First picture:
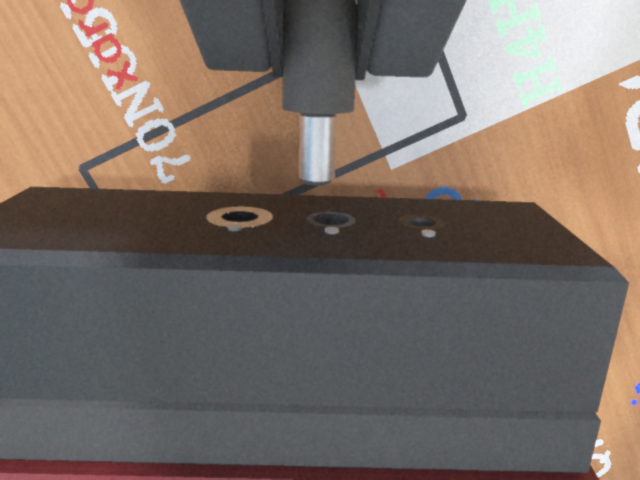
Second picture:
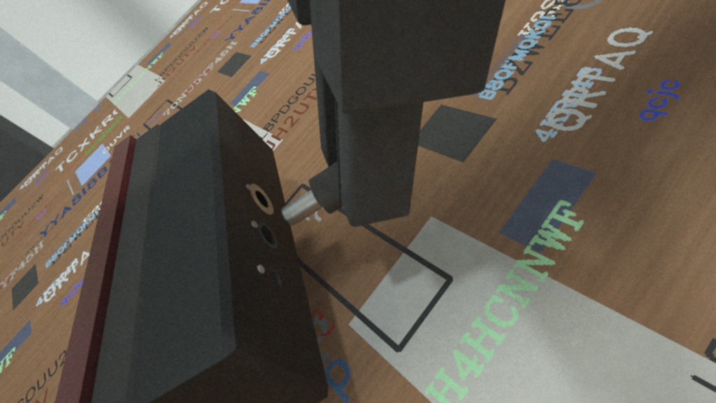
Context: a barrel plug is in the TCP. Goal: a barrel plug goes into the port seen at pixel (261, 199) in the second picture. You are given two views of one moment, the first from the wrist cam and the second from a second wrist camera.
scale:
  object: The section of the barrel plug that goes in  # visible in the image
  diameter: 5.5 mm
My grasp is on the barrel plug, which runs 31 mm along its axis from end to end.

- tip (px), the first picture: [316, 182]
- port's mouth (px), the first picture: [239, 216]
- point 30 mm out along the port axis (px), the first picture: [236, 9]
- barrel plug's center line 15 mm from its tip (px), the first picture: [319, 81]
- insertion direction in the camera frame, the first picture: [-0.03, 0.94, 0.35]
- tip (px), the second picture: [285, 218]
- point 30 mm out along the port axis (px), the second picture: [350, 141]
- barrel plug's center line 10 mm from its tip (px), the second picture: [317, 198]
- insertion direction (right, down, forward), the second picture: [-0.84, 0.52, 0.17]
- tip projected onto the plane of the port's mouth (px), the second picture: [268, 229]
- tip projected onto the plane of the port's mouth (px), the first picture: [315, 218]
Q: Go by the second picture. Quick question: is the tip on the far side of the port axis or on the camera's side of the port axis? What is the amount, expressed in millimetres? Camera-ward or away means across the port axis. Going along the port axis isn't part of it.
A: 8.8 mm to the camera's side
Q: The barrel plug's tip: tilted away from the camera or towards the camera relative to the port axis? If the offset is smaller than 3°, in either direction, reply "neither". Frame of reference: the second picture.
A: neither
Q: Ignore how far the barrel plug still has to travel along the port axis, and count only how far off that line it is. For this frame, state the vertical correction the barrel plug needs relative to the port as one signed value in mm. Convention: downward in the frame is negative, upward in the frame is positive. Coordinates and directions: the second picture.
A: +7.9 mm
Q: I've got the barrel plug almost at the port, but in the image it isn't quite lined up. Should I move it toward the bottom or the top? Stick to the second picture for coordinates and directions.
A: top
